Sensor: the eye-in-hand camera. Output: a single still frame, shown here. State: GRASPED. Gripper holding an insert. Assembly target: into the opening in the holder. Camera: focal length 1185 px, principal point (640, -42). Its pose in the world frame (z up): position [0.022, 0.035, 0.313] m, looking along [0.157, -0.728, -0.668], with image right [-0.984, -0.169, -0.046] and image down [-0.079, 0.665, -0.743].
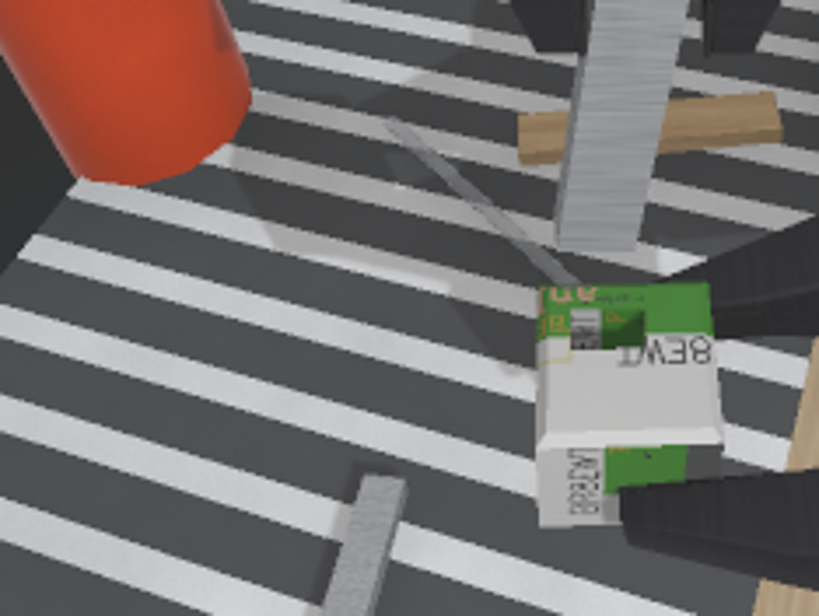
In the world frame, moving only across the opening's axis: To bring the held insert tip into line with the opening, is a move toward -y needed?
yes

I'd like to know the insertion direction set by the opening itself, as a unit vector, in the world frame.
[0.08, 0.02, -1.00]

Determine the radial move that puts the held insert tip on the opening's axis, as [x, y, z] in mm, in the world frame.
[-1.8, -6.0, -0.3]

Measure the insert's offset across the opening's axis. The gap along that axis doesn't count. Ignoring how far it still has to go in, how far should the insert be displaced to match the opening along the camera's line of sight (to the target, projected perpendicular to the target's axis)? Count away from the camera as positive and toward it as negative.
+5.6 mm

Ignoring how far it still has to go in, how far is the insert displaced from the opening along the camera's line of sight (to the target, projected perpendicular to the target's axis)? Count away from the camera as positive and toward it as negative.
-5.6 mm

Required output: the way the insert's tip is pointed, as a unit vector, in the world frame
[0.17, 0.12, -0.98]

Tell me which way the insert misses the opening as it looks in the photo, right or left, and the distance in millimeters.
Left, 2.8 millimeters

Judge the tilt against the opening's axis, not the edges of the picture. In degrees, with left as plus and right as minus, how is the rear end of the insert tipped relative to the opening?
-6°

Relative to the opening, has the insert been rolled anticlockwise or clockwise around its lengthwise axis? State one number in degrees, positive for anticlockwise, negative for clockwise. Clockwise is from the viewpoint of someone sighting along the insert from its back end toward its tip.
4

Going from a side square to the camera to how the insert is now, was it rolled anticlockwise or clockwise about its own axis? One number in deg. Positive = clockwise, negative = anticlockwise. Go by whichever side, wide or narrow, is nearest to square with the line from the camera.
-13

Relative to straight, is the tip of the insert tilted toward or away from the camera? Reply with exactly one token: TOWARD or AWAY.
TOWARD

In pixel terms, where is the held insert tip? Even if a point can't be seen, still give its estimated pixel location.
(593, 238)

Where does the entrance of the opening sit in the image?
(608, 329)

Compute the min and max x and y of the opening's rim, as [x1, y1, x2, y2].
[571, 308, 647, 350]

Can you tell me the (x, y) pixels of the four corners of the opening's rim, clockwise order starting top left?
(571, 310), (644, 308), (647, 348), (571, 350)

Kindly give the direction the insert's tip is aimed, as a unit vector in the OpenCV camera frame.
[-0.14, 0.79, 0.60]

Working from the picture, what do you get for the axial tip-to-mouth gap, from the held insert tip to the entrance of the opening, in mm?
34.0 mm

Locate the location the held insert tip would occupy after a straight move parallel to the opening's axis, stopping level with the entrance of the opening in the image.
(591, 359)

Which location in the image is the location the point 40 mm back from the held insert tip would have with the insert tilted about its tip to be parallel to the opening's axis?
(596, 49)
